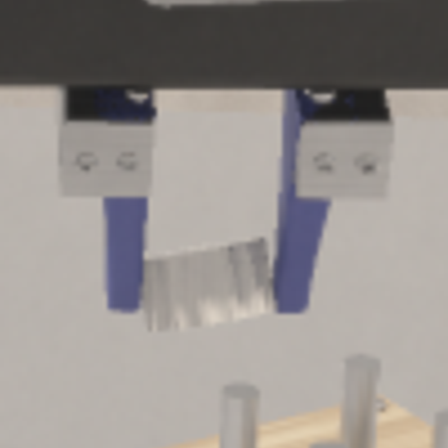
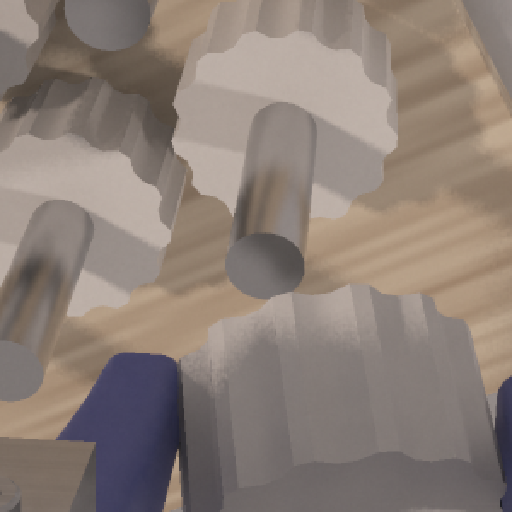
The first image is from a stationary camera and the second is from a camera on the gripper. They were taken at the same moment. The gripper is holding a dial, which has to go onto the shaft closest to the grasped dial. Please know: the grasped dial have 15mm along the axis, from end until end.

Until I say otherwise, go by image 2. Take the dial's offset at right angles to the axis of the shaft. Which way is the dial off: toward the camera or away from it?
Toward the camera, 0.9 mm.
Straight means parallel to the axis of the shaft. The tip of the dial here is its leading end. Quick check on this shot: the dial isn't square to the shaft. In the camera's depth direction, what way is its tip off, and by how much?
Toward the camera, 20°
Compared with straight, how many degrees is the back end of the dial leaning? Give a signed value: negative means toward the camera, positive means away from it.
+20°
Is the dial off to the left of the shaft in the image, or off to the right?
It's off to the right.
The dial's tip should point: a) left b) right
b
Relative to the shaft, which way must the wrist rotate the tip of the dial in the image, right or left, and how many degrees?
Right, 12 degrees
